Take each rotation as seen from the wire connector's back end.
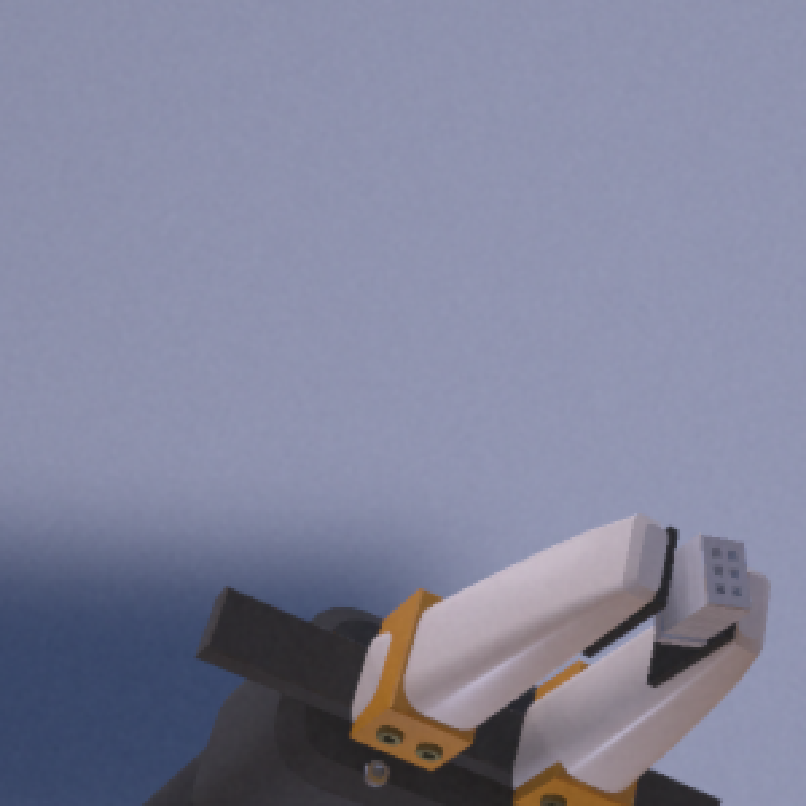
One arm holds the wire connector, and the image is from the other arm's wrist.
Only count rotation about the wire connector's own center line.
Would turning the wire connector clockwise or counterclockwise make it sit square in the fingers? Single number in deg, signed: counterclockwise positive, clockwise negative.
16
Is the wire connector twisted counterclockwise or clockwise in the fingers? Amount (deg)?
Clockwise, 16°
